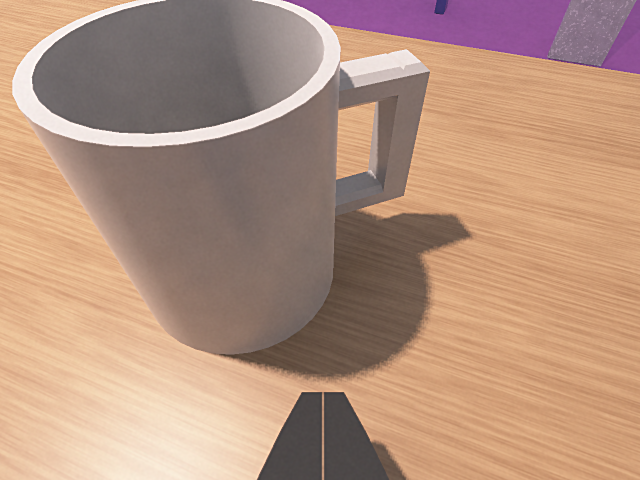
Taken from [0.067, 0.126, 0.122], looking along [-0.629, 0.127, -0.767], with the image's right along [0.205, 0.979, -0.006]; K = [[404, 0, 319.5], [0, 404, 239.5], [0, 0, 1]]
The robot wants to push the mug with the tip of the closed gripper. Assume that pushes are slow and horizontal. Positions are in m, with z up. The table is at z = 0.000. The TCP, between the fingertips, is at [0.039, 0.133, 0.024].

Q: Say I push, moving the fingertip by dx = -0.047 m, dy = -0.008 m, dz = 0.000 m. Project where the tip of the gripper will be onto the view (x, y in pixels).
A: [264, 261]

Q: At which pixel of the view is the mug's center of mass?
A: [244, 194]

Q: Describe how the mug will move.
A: It slides along with almost no turn.
